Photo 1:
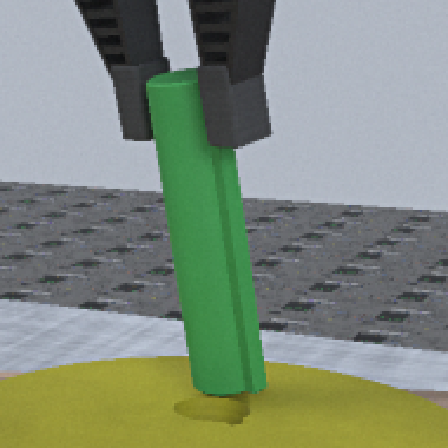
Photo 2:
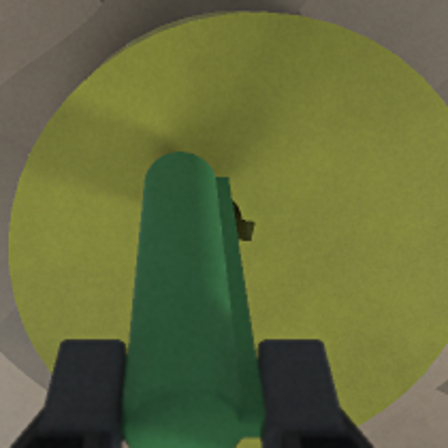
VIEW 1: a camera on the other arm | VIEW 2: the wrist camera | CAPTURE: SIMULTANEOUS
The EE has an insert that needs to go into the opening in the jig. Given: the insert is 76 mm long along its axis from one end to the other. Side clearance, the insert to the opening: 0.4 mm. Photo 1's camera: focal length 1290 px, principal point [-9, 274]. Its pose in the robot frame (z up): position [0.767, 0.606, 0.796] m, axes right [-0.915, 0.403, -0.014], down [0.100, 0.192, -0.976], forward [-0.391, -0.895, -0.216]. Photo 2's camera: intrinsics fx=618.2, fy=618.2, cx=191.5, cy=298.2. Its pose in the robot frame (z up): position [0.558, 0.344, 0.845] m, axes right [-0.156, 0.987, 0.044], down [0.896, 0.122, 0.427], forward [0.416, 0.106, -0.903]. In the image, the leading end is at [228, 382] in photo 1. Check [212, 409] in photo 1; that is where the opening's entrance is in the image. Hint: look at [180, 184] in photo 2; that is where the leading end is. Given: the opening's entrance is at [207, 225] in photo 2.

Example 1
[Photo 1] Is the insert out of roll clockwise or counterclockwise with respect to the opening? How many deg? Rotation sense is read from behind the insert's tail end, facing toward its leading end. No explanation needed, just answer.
Counterclockwise, 9°

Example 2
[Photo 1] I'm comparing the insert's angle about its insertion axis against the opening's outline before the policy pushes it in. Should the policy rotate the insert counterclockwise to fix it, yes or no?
No.

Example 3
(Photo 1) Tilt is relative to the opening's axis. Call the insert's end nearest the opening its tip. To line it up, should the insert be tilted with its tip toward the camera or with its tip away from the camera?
Tilt it 7° with its tip toward the camera.

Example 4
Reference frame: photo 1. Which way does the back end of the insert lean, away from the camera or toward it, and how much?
Toward the camera, 7 degrees.

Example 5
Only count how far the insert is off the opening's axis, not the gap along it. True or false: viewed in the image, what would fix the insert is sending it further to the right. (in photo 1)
False

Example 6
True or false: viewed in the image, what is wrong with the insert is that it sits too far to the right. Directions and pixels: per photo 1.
True

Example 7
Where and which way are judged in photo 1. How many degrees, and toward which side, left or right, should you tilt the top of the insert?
9 degrees, right

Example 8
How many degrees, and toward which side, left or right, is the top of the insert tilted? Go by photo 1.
9 degrees, left

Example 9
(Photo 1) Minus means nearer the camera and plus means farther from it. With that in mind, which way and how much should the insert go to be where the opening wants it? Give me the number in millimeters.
-12 mm

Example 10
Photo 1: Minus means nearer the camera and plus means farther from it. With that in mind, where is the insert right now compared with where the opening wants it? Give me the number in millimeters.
+12 mm
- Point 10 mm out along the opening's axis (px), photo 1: [213, 368]
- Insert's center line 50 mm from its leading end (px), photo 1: [199, 185]
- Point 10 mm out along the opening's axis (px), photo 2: [209, 239]
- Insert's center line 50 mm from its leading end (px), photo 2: [181, 315]
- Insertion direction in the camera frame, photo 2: [-0.04, -0.43, 0.90]
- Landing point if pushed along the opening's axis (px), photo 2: [180, 181]
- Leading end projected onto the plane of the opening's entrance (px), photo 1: [227, 393]

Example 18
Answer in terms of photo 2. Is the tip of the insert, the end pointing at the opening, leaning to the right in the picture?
Yes

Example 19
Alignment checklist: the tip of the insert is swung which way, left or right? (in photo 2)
right

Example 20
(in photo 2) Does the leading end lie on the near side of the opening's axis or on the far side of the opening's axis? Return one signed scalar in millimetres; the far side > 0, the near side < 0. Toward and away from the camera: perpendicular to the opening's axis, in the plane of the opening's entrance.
-12

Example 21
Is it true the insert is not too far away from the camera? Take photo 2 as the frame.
Yes
